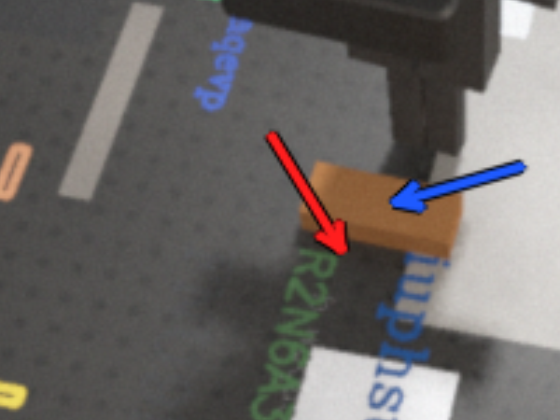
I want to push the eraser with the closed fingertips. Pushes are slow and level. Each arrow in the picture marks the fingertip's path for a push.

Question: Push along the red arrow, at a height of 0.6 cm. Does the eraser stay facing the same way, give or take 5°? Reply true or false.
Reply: false
